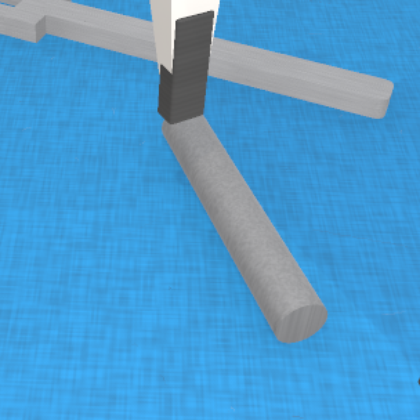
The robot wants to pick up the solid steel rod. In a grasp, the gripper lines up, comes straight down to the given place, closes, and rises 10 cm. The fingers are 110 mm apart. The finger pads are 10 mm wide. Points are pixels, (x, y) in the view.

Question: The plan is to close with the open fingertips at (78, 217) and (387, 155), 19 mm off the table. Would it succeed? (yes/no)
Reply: no
